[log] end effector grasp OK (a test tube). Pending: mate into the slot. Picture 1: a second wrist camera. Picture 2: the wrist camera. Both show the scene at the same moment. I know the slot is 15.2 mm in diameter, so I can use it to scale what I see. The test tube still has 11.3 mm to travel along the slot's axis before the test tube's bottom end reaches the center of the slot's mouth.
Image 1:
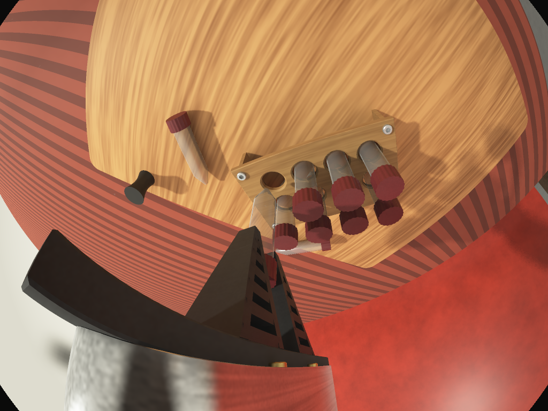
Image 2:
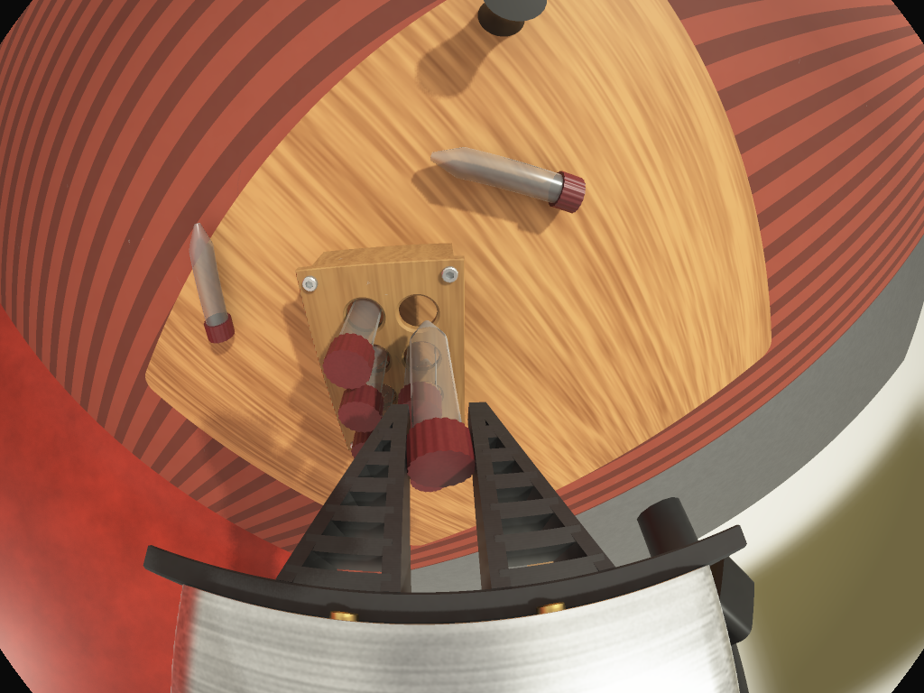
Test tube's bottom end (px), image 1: (266, 190)
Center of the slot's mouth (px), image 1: (273, 182)
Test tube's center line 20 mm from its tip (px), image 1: (263, 213)
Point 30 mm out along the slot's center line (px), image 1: (270, 217)
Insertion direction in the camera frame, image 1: [0.05, -0.71, 0.71]
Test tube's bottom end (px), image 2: (426, 324)
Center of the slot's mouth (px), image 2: (417, 314)
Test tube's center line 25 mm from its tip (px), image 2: (431, 370)
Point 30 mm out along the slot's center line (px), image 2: (413, 360)
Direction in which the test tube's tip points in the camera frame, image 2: [-0.13, -0.60, 0.79]
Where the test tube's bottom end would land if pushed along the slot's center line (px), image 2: (427, 309)
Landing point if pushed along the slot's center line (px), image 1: (267, 178)

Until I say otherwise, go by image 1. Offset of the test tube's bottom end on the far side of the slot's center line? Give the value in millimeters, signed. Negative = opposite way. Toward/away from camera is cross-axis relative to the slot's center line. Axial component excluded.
-2.3

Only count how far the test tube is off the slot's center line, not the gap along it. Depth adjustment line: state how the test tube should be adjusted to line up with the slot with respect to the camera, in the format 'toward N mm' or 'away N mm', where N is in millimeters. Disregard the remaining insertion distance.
away 2.3 mm

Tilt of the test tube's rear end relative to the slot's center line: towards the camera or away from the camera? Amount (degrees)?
4 degrees towards

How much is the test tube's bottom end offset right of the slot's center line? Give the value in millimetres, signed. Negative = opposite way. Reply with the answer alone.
-3.7
